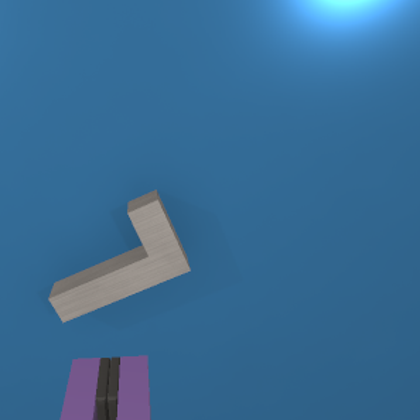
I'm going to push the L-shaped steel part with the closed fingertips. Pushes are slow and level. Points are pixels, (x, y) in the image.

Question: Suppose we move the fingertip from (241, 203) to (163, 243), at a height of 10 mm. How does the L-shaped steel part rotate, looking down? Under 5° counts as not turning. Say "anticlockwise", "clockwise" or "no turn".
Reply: no turn
